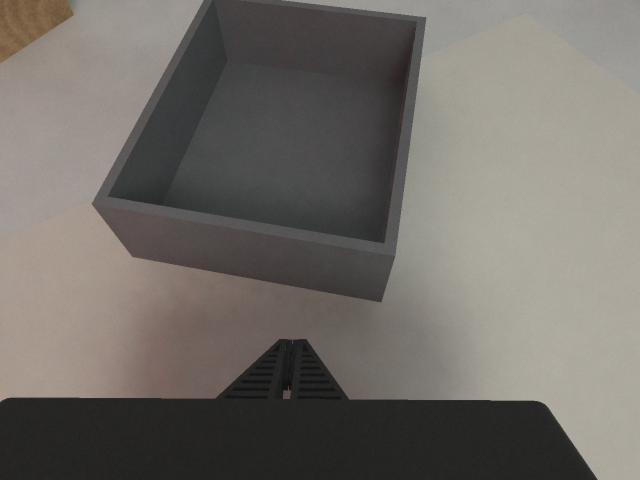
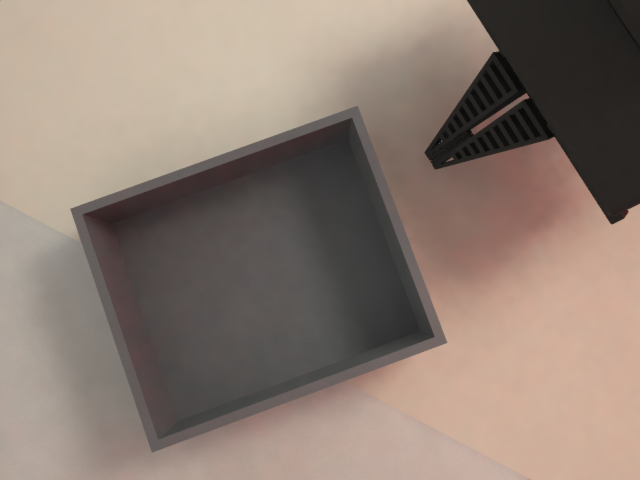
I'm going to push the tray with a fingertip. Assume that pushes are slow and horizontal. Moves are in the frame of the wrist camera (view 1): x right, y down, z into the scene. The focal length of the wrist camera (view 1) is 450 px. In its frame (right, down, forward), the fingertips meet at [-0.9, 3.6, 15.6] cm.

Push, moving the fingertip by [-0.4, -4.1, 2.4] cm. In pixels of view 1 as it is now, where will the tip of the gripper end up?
[286, 227]

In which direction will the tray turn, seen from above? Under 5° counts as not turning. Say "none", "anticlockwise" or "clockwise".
none

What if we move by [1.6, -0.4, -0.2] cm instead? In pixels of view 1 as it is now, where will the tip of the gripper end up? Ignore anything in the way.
[339, 332]

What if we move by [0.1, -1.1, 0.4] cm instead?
[297, 311]

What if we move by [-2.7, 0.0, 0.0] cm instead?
[215, 343]

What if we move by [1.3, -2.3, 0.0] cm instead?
[330, 276]
